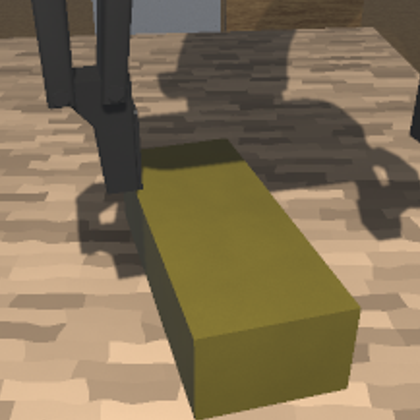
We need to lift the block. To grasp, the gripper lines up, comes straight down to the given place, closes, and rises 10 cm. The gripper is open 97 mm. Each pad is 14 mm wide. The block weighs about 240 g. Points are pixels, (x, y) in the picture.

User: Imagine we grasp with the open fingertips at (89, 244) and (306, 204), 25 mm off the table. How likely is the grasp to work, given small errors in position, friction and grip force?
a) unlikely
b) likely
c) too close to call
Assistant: b
